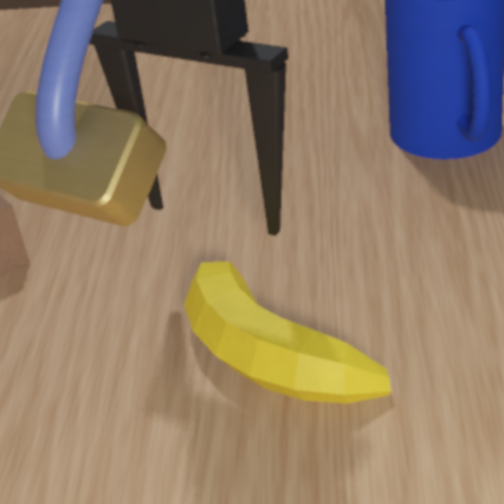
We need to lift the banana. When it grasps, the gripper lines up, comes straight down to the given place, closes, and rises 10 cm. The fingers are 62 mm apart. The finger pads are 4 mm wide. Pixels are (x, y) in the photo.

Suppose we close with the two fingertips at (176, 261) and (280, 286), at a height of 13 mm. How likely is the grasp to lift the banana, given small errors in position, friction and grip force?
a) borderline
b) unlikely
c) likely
b
